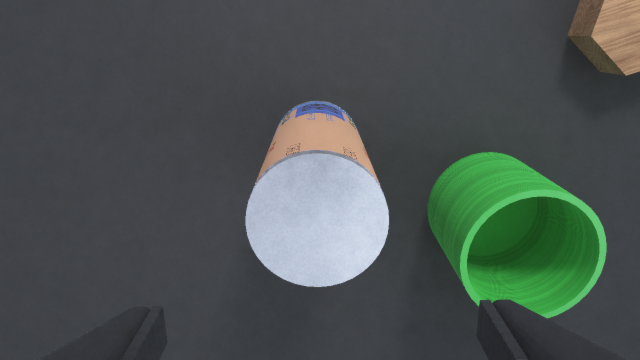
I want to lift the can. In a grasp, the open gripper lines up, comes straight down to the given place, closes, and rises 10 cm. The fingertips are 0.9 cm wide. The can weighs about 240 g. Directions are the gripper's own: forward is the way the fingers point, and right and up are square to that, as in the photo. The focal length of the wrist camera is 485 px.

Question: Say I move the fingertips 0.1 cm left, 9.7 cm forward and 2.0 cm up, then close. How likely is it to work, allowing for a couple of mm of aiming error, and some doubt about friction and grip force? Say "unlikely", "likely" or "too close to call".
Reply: unlikely
